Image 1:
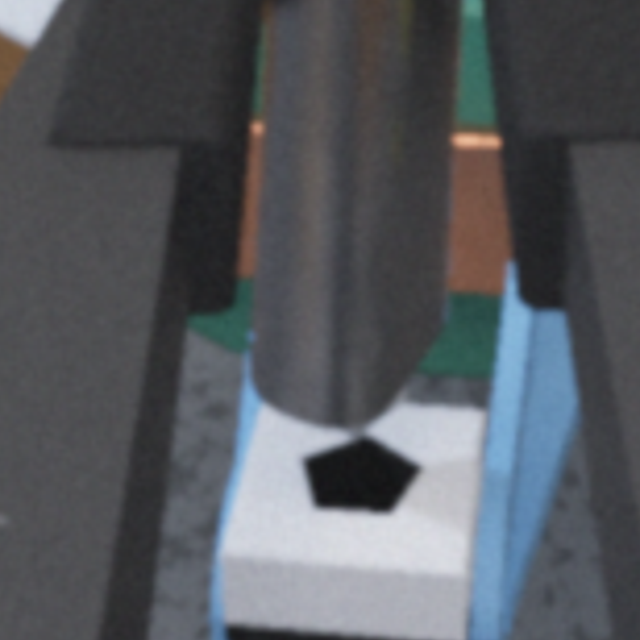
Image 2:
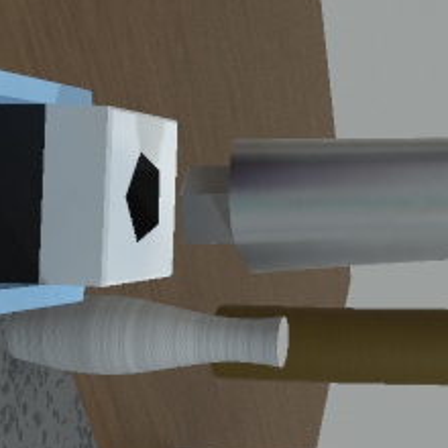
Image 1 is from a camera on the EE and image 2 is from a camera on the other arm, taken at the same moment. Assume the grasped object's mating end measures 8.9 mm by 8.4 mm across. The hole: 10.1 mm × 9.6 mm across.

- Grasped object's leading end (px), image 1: (347, 395)
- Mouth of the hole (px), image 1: (359, 476)
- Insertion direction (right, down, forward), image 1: [0.01, 0.90, 0.43]
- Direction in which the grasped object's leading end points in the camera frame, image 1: [-0.04, 0.83, 0.56]
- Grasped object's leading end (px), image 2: (188, 209)
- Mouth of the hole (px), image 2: (144, 197)
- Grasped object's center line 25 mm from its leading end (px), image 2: (418, 201)
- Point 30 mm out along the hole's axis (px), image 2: (411, 205)
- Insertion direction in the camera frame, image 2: [-0.99, -0.03, 0.12]
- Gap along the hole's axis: 6 mm
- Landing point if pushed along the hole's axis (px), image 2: (135, 208)
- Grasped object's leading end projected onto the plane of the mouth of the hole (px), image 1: (348, 455)
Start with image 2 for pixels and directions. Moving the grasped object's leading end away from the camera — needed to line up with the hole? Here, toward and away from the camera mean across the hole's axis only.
Yes
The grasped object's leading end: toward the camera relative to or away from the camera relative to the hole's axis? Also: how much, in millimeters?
Toward, 2 mm
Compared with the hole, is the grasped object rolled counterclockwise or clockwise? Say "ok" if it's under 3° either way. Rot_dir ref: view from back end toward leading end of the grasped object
Clockwise
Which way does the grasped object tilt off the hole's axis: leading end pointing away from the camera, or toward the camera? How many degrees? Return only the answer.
Toward, 8°
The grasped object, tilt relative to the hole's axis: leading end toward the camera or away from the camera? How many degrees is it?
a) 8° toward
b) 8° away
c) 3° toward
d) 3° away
a
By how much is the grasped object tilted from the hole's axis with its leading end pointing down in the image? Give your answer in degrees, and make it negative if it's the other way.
4
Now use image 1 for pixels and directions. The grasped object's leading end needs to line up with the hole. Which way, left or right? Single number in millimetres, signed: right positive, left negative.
1
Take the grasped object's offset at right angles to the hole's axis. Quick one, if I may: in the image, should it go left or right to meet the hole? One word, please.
right
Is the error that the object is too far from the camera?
Yes
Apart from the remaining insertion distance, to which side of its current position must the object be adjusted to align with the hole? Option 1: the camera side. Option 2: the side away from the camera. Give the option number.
1
